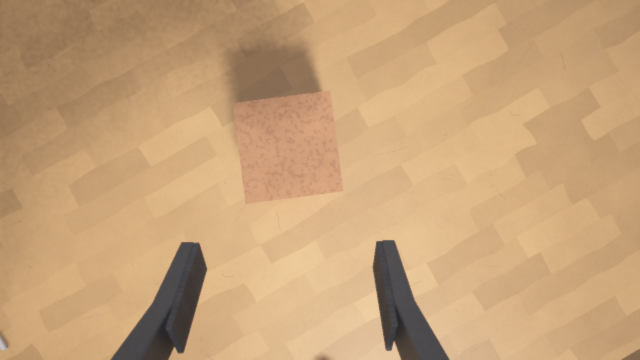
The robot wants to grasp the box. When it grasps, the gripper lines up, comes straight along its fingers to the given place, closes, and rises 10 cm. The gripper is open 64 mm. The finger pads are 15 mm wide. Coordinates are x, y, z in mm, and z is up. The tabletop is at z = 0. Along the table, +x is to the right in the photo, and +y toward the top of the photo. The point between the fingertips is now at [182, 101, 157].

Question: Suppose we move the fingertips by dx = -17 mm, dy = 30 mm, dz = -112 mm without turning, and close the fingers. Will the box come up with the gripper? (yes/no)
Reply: no

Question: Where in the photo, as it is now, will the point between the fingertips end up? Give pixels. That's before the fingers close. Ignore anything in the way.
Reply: [275, 181]
